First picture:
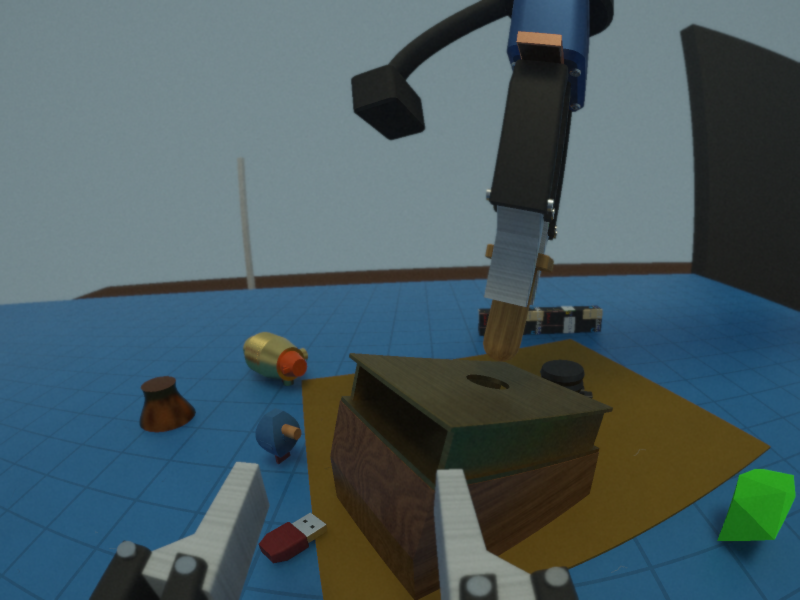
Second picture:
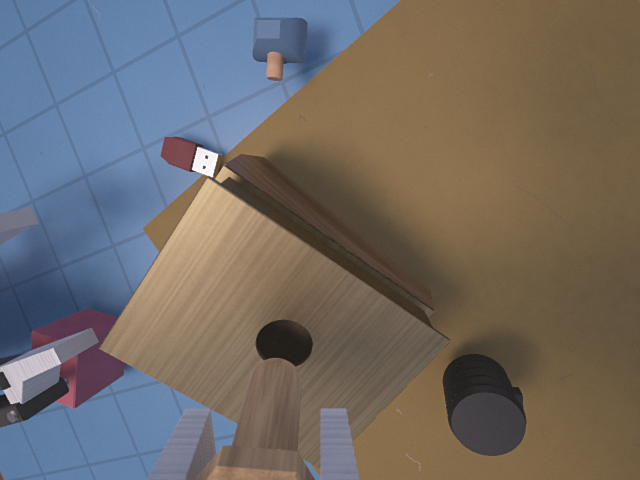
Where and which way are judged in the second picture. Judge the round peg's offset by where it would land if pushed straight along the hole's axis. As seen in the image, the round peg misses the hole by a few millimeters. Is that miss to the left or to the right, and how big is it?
To the left, 0.9 mm
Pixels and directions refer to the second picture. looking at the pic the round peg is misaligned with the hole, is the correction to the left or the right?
to the right
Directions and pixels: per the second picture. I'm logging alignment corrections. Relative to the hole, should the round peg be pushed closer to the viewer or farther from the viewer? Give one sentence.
It should be pushed closer to the viewer.
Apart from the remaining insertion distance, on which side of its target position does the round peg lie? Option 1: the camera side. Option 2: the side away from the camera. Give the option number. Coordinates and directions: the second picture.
2
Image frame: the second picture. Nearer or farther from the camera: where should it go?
nearer
